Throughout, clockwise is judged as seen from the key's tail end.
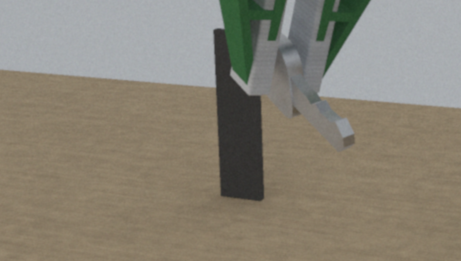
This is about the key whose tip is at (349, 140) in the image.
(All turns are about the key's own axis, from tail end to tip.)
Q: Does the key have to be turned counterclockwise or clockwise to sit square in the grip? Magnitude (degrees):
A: counterclockwise, 19 degrees
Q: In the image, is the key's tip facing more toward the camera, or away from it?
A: toward
